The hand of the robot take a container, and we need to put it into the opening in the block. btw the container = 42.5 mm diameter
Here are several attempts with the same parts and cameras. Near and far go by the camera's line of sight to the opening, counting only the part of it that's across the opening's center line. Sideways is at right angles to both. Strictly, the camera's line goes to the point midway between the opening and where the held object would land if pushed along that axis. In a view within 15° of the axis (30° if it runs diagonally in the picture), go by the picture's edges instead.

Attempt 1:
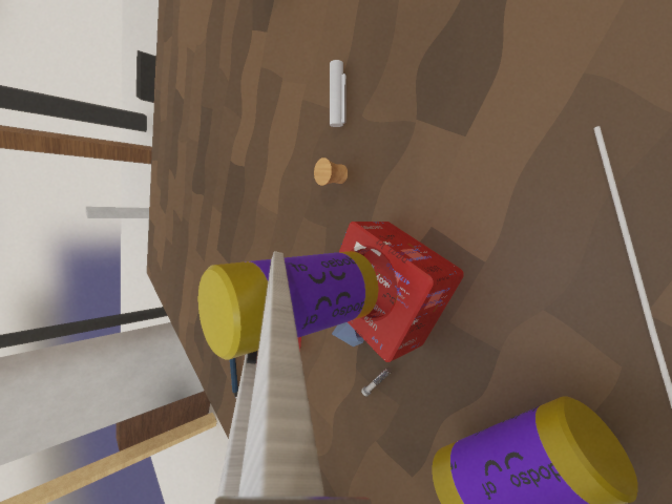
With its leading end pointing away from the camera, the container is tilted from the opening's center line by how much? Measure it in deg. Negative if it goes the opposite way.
-0.1
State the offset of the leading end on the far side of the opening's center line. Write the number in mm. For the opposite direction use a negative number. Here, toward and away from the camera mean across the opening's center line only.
-2.1
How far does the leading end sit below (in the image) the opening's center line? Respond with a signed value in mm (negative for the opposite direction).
-1.2
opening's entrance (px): [366, 283]
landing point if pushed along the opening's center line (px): [368, 281]
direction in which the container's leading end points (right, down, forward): [0.72, -0.08, 0.68]

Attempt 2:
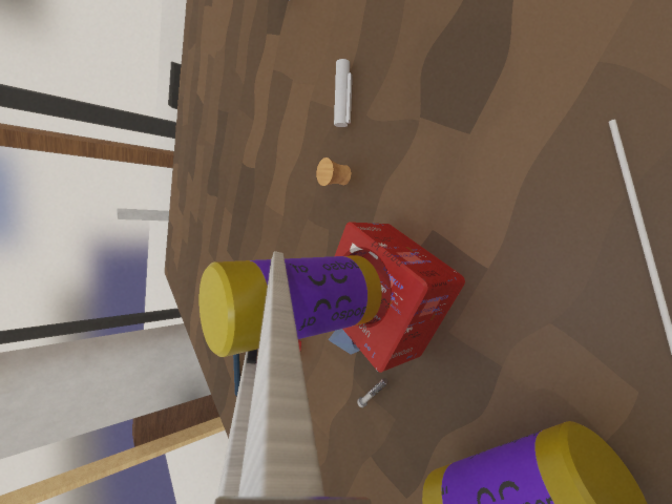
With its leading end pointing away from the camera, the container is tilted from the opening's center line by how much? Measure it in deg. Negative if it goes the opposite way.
0.1
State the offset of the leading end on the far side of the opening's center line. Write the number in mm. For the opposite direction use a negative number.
-1.2
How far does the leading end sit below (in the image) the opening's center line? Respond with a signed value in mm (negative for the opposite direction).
1.1
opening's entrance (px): [360, 287]
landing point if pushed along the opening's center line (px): [361, 288]
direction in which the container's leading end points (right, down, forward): [0.77, -0.04, 0.64]

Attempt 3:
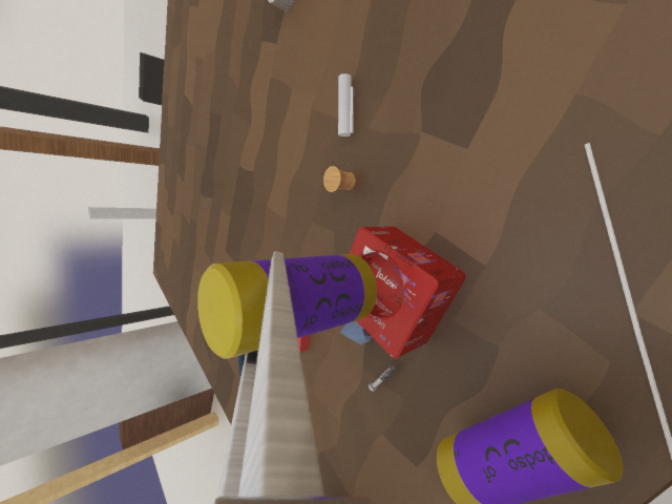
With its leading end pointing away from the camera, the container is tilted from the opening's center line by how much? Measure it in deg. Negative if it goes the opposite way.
1.7
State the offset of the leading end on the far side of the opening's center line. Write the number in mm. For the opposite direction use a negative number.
-6.9
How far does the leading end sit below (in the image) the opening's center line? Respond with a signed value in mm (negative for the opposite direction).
-2.0
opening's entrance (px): [374, 285]
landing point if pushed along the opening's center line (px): [381, 280]
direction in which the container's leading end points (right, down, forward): [0.71, -0.05, 0.70]

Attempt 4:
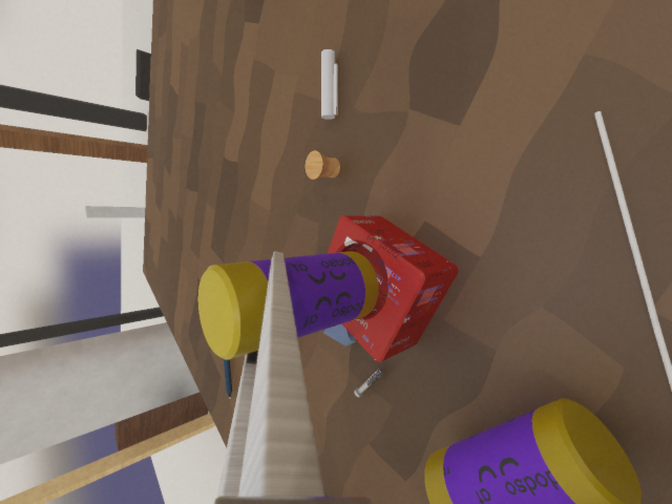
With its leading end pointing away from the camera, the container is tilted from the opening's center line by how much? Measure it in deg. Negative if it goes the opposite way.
0.0
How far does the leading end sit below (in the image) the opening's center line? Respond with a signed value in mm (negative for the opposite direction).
2.4
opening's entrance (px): [356, 279]
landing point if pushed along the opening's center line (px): [357, 283]
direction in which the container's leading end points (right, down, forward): [0.73, -0.08, 0.68]

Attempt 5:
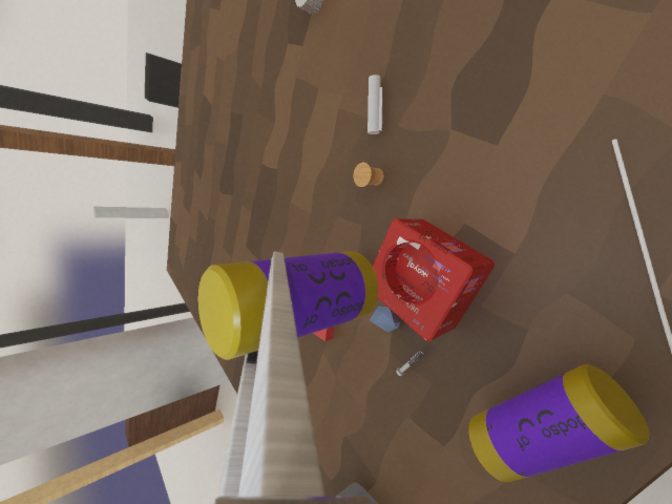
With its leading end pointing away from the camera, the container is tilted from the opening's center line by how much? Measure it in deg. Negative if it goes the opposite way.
0.0
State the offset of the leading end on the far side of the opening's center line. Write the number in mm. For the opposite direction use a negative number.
0.0
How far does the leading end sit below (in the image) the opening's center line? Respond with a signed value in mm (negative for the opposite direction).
0.0
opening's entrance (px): [408, 273]
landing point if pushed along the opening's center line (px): [408, 273]
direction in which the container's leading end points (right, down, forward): [0.72, -0.08, 0.68]

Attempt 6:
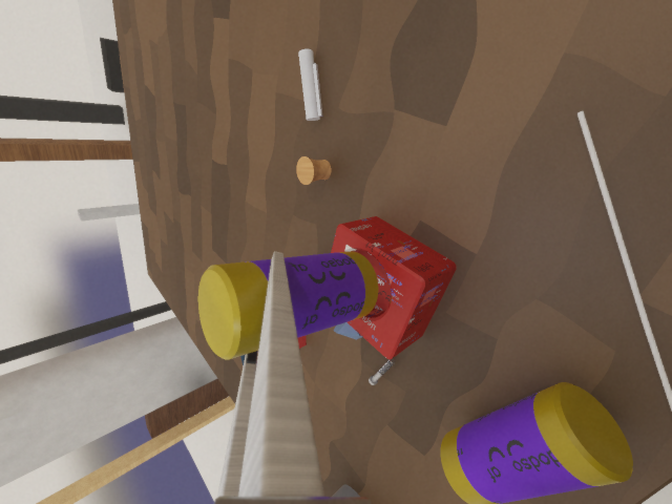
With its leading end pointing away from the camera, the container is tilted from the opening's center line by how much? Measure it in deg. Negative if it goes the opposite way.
2.9
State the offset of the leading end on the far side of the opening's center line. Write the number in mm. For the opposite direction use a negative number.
-6.1
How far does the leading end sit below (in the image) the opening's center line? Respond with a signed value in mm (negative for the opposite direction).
-2.2
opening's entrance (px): [360, 285]
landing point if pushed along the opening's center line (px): [364, 279]
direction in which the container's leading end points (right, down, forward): [0.72, -0.08, 0.68]

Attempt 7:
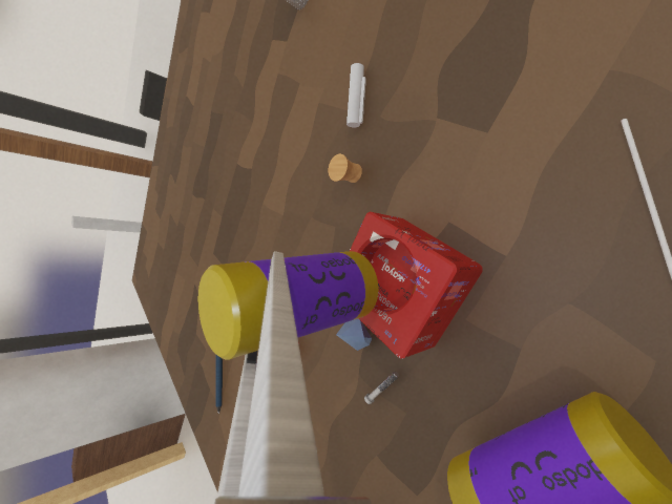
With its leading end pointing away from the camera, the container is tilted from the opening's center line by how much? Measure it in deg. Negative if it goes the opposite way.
-2.9
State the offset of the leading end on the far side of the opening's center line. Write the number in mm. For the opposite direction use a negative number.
11.3
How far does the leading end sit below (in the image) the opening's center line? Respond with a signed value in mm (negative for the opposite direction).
5.5
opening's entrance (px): [381, 274]
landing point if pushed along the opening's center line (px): [368, 283]
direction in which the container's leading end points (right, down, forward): [0.72, -0.08, 0.68]

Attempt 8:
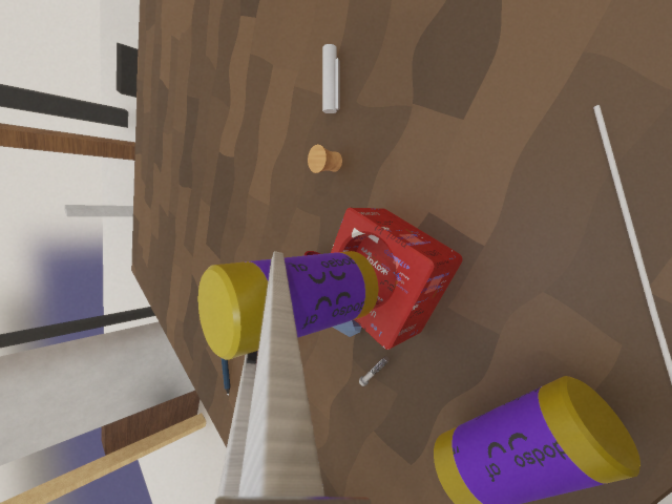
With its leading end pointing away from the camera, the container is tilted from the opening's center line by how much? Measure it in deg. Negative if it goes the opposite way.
-2.0
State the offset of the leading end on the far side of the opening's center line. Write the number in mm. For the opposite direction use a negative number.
1.6
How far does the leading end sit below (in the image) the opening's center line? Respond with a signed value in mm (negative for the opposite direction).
7.4
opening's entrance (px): [364, 270]
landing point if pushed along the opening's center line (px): [364, 281]
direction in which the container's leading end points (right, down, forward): [0.72, -0.08, 0.68]
